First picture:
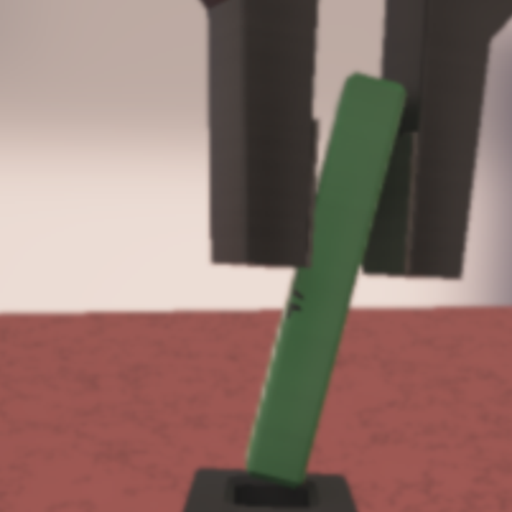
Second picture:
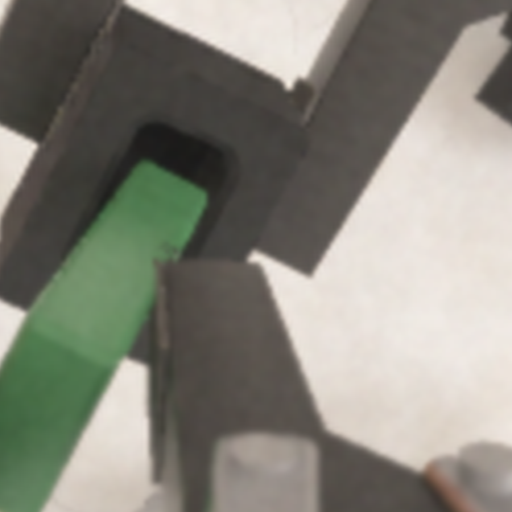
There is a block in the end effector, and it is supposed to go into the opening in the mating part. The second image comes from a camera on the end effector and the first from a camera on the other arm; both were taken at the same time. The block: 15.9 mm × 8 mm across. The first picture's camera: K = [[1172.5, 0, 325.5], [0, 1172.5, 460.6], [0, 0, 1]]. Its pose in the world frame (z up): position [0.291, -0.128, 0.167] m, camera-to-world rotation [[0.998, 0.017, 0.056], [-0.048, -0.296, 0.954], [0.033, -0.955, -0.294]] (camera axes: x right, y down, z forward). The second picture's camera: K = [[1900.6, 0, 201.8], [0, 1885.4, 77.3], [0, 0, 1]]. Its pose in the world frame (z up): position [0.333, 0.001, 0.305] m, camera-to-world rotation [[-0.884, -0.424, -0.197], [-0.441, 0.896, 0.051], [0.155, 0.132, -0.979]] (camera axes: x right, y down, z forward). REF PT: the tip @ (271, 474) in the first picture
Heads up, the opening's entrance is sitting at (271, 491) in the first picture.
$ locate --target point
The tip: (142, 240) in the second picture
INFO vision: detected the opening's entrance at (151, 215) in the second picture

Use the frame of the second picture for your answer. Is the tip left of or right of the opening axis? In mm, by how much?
1 mm left
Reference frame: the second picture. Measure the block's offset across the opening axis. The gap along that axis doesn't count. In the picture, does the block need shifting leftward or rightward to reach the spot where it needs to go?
It needs shifting rightward.
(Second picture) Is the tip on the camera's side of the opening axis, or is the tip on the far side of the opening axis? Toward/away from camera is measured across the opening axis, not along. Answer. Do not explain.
Far side
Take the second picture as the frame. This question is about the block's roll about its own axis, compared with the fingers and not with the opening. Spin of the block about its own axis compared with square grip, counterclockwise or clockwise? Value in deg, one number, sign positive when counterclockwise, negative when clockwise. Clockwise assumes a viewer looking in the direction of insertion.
-24
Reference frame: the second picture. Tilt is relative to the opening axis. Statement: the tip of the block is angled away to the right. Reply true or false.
true
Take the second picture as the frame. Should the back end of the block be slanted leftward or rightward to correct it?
It should be slanted rightward.
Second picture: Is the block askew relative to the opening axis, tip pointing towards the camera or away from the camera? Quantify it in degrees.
4° away
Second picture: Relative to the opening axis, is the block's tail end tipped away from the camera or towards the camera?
Towards
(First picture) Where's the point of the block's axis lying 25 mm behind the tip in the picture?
(317, 300)
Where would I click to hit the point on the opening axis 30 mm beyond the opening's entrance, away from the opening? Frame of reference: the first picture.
(283, 271)
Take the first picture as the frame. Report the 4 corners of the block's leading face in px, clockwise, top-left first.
(250, 462), (290, 472), (294, 488), (250, 477)
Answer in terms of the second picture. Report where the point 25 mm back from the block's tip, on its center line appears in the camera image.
(98, 311)
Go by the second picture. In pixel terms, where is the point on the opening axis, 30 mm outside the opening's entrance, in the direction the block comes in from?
(167, 315)
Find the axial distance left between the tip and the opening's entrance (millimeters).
2
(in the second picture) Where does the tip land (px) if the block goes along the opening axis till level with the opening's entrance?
(141, 234)
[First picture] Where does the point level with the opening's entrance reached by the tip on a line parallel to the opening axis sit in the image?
(271, 487)
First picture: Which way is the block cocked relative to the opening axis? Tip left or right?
Left
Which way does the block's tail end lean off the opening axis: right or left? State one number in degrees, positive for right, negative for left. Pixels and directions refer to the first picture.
11
